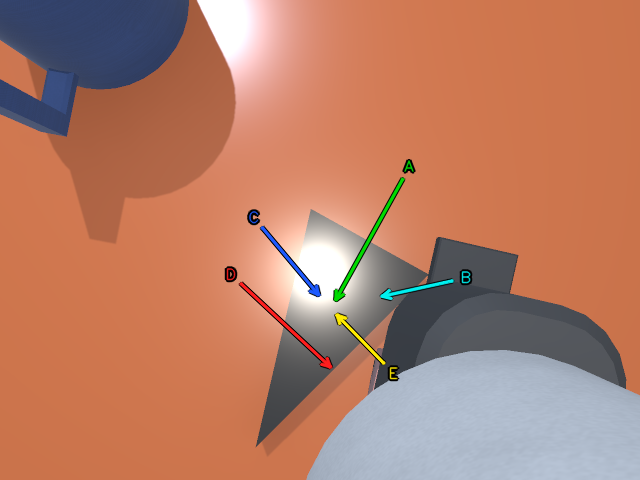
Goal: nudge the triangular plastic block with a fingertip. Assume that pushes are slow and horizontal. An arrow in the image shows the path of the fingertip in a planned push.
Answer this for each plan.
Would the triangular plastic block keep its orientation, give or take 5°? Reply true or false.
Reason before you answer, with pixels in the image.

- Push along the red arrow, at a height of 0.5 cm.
Center of mass: (331, 308)
Path: (241, 283) to (330, 366)
Looking along the push, its line passes 2.1 cm right of the center of mass.
Pushing on the right turns it counterclockwise.
Answer: false
